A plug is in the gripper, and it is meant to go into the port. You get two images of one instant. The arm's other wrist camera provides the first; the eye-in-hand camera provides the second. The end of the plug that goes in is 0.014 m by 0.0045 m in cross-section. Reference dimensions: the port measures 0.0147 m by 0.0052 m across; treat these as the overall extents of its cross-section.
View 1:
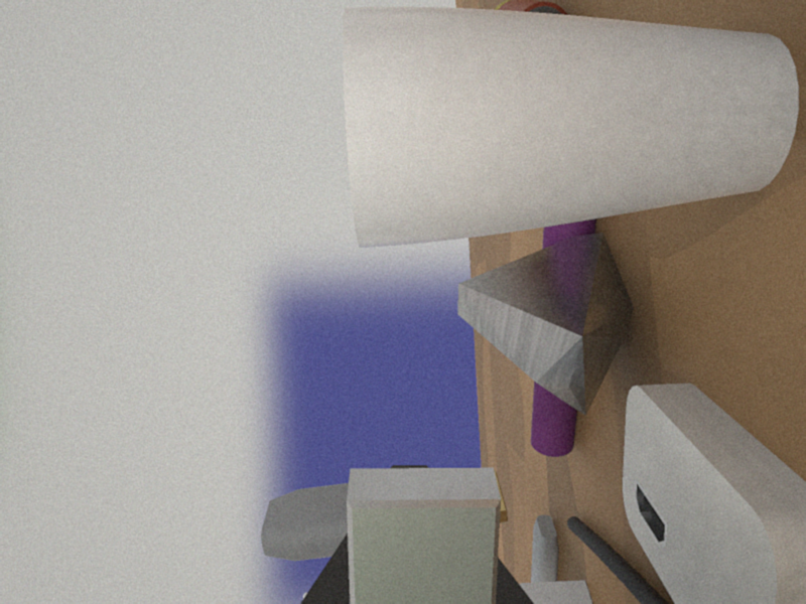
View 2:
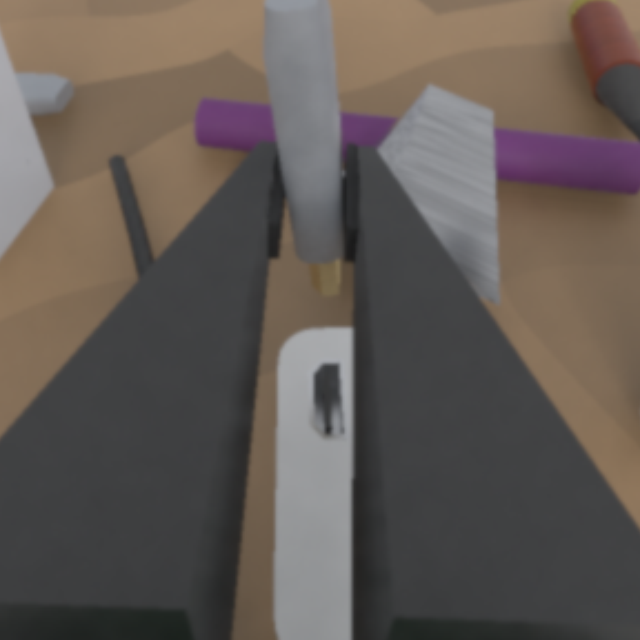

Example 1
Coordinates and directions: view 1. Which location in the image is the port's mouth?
(649, 514)
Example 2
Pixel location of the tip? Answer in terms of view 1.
(502, 498)
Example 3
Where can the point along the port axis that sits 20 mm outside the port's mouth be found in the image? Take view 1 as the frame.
(547, 519)
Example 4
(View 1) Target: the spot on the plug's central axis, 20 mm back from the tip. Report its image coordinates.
(406, 510)
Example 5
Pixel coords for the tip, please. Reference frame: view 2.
(326, 263)
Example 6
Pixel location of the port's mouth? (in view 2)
(327, 397)
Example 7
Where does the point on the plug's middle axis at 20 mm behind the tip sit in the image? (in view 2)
(315, 172)
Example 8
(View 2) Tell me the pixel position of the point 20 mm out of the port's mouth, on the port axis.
(328, 331)
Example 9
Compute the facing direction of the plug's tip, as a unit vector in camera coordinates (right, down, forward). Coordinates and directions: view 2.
[0.07, 0.76, 0.64]
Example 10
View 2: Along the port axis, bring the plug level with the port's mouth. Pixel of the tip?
(325, 359)
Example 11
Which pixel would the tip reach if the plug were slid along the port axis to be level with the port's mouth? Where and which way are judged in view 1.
(634, 492)
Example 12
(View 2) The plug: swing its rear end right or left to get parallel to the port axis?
right
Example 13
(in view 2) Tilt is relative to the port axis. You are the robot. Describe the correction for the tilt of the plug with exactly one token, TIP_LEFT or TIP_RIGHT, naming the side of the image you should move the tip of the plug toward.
TIP_LEFT
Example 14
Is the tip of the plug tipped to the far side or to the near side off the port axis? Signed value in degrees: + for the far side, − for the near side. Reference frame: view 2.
0
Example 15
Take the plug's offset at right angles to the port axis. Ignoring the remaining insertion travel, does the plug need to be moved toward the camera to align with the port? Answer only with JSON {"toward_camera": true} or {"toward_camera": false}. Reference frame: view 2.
{"toward_camera": true}
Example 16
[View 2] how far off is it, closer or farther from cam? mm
farther, 8.3 mm
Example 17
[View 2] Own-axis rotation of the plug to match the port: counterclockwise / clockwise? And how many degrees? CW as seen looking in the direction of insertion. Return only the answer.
4 deg counterclockwise
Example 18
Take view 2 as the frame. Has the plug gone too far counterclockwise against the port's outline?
No
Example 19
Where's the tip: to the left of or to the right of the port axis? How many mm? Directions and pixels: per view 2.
0.6 mm left
